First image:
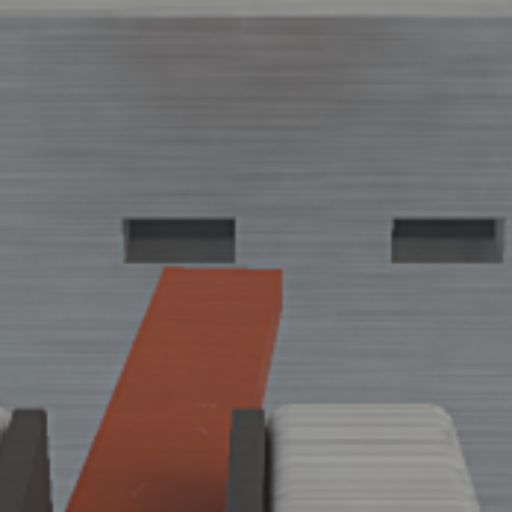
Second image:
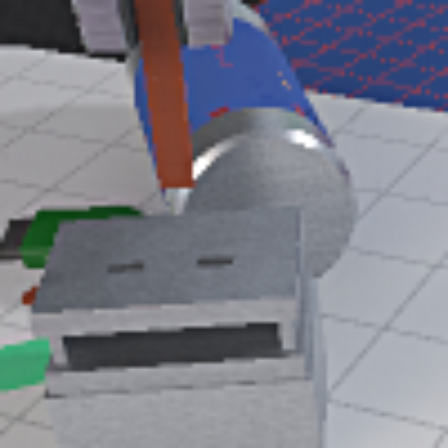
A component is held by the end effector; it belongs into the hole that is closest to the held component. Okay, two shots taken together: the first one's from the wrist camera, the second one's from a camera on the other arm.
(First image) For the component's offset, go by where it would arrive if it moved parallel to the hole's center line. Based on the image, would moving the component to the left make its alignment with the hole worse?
No

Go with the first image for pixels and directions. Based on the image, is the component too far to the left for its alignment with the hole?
No

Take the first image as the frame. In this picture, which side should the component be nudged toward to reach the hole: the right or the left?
It should be nudged toward the left.

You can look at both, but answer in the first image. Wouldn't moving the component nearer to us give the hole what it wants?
No

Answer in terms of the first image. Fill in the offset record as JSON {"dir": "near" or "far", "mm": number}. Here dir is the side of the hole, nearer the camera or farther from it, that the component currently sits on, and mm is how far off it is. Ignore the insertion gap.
{"dir": "near", "mm": 5.3}

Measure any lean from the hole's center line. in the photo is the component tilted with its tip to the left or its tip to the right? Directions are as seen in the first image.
right
